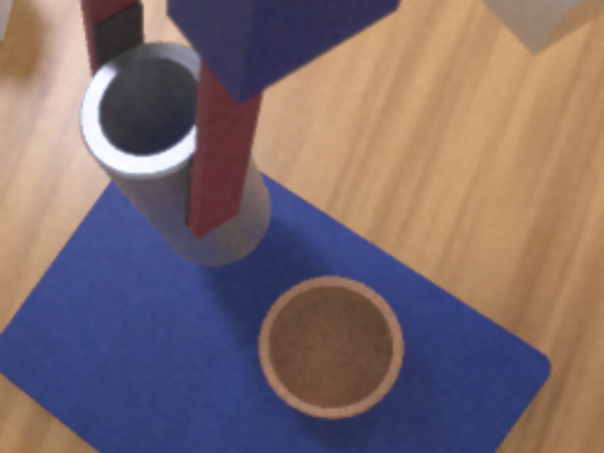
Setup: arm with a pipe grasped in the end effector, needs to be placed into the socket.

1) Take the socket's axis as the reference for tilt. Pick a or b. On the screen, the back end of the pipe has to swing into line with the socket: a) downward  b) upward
a
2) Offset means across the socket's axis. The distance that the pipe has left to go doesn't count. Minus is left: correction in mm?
25 mm
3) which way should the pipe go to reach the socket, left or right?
right
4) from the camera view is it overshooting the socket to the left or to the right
to the left
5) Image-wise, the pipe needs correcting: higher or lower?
Lower
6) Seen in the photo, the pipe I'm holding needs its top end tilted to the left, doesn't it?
No
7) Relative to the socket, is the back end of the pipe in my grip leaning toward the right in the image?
No
